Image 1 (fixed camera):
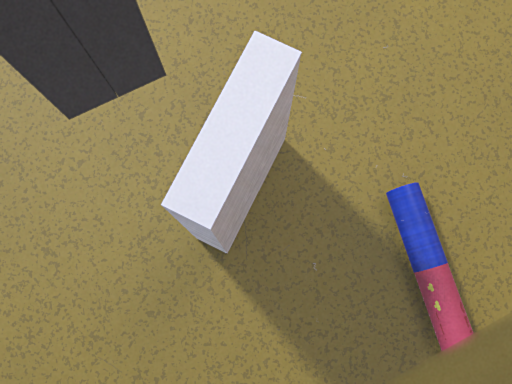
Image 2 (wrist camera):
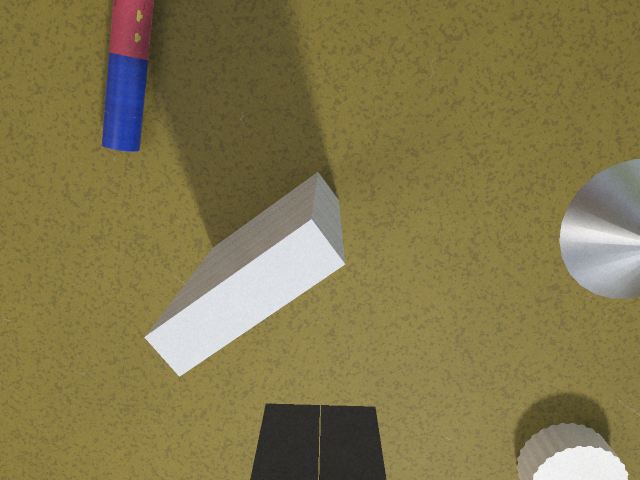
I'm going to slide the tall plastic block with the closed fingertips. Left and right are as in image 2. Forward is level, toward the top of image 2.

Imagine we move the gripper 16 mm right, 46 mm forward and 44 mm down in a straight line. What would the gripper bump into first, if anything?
Nothing
